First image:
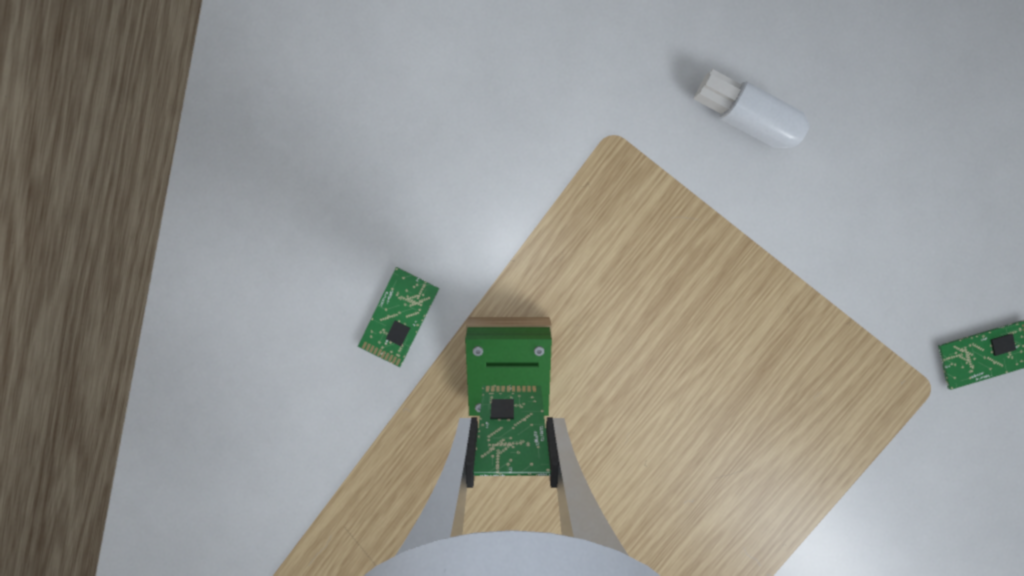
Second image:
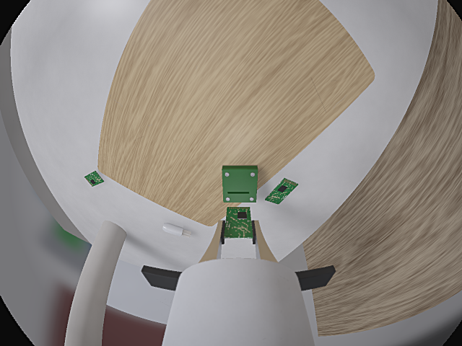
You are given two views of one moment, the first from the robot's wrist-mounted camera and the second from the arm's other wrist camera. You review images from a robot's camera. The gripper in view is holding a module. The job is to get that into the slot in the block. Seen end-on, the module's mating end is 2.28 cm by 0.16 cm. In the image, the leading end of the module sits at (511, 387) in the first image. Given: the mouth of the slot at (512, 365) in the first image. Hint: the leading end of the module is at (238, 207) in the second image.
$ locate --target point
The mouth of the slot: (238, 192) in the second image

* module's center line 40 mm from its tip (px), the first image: (511, 465)
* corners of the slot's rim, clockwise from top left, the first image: (485, 363), (538, 363), (538, 367), (485, 367)
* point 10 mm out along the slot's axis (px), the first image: (512, 378)
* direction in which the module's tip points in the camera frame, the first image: [0.00, -0.38, 0.92]
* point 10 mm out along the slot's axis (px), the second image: (238, 197)
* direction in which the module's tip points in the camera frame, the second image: [0.00, -0.38, 0.92]
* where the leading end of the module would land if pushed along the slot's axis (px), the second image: (238, 196)
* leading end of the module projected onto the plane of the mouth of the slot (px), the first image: (511, 357)
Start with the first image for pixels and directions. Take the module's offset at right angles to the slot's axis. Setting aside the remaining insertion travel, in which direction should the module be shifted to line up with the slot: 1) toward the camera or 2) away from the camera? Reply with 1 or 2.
2
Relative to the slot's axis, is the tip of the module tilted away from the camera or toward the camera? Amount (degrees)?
0°
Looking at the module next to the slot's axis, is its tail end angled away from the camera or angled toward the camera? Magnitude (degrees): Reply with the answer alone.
0°
